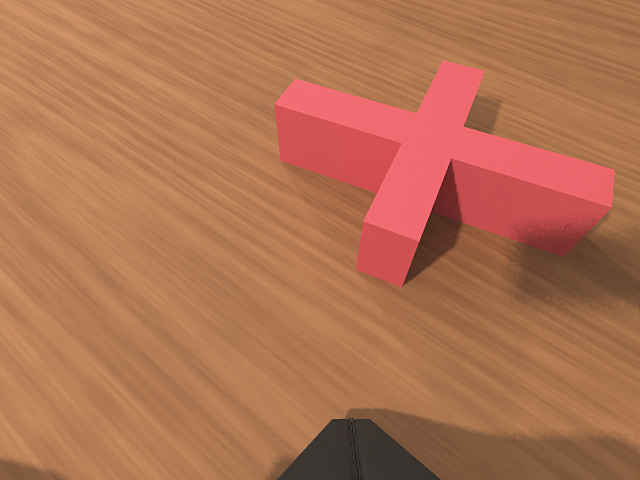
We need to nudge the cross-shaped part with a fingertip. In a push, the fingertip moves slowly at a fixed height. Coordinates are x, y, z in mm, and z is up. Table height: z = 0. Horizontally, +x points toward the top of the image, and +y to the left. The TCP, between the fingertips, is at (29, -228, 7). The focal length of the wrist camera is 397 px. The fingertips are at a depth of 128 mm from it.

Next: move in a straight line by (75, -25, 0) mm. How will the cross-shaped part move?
It slides along with almost no turn.

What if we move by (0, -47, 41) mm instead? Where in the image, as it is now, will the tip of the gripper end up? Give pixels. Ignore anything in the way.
(562, 394)

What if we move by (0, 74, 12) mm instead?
(105, 416)

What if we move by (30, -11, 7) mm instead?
(380, 327)

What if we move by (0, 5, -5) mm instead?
(335, 426)

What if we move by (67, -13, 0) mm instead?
(374, 247)

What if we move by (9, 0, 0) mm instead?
(349, 395)
